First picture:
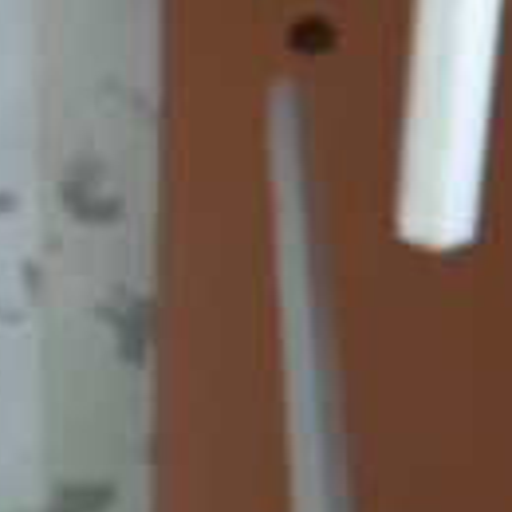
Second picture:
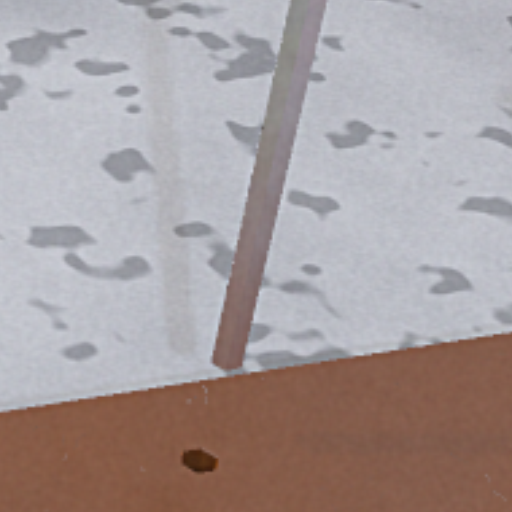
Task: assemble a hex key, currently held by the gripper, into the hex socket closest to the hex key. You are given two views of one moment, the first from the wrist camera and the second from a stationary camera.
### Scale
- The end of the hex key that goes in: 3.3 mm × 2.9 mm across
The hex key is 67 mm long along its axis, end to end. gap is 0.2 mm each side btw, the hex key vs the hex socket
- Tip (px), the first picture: (289, 93)
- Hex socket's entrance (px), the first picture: (312, 37)
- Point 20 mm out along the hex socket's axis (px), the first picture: (330, 200)
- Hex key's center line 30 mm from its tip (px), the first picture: (313, 401)
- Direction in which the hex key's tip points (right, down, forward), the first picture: [0.07, -0.51, 0.85]
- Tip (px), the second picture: (226, 361)
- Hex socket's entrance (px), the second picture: (199, 459)
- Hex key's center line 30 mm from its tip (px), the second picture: (289, 84)
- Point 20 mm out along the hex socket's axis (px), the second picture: (243, 293)
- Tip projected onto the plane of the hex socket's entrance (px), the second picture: (204, 442)
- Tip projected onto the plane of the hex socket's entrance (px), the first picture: (282, 17)
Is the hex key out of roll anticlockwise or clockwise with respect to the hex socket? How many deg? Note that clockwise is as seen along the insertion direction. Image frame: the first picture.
Clockwise, 1°
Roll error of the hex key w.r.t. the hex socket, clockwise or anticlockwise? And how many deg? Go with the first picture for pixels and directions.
Clockwise, 1°
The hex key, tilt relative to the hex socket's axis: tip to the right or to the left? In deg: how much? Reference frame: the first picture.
0°
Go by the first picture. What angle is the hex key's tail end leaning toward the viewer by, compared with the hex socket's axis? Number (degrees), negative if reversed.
-2
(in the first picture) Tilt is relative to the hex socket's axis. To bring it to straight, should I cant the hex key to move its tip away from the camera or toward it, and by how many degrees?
Tip away from the camera, 2°
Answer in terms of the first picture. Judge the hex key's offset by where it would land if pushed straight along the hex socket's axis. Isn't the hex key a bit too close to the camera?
Yes
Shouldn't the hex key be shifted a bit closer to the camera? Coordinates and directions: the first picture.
No
